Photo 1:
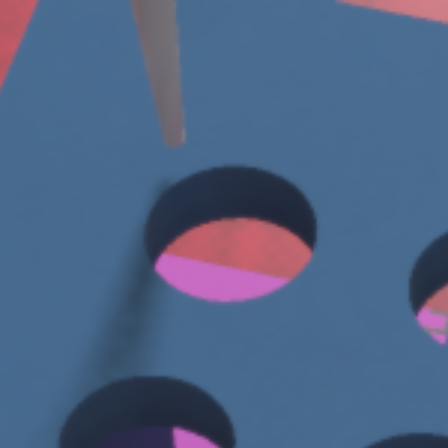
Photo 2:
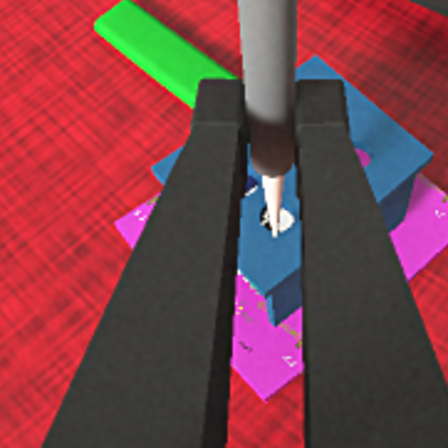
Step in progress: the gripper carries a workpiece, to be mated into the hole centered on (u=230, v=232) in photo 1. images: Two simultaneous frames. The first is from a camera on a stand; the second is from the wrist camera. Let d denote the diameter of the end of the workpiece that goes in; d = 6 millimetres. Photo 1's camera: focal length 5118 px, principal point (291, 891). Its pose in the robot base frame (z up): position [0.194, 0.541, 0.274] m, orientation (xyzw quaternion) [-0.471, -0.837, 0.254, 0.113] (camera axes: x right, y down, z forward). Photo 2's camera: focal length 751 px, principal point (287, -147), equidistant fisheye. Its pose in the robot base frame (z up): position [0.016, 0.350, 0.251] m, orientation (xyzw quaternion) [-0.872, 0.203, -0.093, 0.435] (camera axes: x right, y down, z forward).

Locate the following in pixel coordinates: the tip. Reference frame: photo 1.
(174, 139)

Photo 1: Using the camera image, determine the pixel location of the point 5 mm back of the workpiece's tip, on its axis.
(164, 77)

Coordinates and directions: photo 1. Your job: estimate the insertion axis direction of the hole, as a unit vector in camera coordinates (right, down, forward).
[0.05, 0.53, 0.85]

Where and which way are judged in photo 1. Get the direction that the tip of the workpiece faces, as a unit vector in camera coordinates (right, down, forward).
[0.08, 0.55, 0.83]

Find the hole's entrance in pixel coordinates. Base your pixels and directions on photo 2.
(276, 216)

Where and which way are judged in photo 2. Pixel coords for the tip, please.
(275, 234)

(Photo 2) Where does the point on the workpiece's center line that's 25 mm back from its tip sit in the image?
(274, 197)

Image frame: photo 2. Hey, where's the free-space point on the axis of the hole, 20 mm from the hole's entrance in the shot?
(274, 183)

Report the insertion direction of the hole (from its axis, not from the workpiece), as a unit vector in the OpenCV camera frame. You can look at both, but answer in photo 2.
[0.02, 0.80, 0.60]

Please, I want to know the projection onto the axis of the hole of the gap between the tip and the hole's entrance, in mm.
1.6

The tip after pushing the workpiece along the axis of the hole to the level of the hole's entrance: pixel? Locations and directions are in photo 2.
(275, 236)

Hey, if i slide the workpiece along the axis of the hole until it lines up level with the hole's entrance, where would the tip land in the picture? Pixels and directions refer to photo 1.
(176, 158)

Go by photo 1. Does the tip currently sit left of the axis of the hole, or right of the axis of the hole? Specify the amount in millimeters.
2.6 mm left

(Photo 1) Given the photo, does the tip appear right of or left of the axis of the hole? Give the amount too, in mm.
2.6 mm left

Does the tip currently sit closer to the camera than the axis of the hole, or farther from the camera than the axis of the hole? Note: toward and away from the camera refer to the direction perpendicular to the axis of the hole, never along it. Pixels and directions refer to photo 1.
Farther

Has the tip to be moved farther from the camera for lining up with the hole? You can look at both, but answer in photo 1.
No
